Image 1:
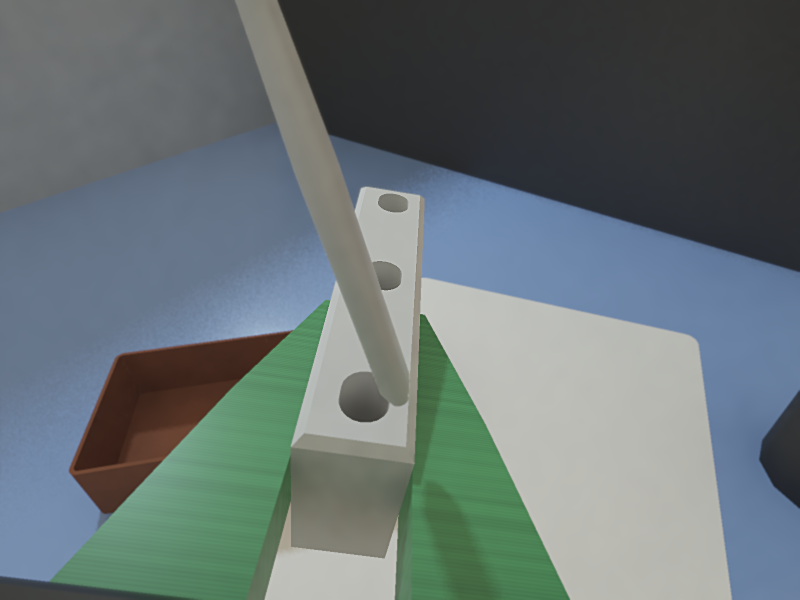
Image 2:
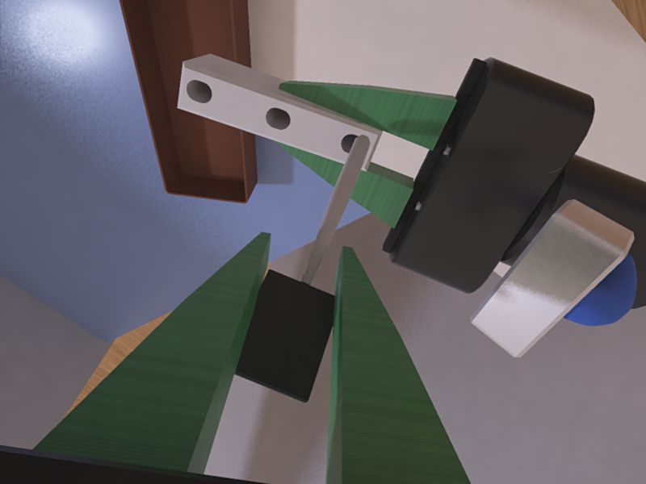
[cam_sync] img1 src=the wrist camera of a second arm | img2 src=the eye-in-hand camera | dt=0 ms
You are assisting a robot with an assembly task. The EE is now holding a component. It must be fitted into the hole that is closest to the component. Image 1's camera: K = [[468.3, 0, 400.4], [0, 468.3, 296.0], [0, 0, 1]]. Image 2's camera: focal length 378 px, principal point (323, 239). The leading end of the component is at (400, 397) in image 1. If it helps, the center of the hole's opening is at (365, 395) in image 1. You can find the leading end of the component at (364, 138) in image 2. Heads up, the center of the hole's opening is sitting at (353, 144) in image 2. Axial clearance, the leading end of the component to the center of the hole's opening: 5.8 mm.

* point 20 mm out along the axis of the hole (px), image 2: (353, 156)
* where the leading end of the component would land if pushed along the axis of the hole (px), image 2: (363, 135)
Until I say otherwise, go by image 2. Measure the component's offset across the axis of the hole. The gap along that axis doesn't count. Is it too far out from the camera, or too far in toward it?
Too far in toward the camera, 4 mm.
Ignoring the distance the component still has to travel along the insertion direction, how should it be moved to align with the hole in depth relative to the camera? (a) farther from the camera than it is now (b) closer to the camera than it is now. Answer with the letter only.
a
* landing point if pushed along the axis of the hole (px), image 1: (395, 414)
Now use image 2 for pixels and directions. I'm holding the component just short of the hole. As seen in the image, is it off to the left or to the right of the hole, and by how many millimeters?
To the right, 6 mm
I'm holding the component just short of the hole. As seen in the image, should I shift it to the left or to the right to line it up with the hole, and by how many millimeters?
To the left, 6 mm
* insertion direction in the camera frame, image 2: [0.05, -0.51, 0.86]
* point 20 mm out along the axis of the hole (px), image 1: (375, 328)
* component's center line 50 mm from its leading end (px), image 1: (311, 151)
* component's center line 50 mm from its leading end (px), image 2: (338, 203)
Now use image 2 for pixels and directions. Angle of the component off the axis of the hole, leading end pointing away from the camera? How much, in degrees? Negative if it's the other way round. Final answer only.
-18.7
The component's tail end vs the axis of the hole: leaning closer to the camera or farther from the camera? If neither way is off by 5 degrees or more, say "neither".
farther
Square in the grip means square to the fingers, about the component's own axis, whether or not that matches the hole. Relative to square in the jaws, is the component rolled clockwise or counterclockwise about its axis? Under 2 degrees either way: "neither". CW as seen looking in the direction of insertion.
clockwise
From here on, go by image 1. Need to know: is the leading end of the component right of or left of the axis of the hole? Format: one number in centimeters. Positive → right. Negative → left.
0.7
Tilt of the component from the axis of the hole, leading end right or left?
right
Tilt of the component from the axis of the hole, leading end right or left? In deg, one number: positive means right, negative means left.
24.7
